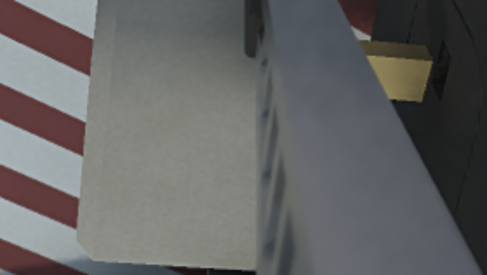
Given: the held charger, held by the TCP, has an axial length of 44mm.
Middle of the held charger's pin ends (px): [409, 141]
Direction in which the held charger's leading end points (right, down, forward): [0.99, 0.09, 0.12]
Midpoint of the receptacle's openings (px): [424, 137]

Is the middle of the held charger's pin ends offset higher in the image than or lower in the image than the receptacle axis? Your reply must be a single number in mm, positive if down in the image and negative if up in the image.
0.7

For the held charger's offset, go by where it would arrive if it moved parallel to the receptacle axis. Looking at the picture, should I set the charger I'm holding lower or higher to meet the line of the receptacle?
higher
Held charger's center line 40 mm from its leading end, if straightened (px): [117, 126]
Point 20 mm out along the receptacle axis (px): [283, 129]

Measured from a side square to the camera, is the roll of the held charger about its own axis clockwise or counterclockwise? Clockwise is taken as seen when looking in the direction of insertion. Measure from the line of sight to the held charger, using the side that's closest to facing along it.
Clockwise

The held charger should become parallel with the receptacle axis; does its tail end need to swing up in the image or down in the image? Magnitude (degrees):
Down, 2°

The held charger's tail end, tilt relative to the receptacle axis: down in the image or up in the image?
Up
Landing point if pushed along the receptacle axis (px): [427, 142]

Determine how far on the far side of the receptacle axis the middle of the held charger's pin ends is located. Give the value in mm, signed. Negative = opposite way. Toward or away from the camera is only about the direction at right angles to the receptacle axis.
-1.1
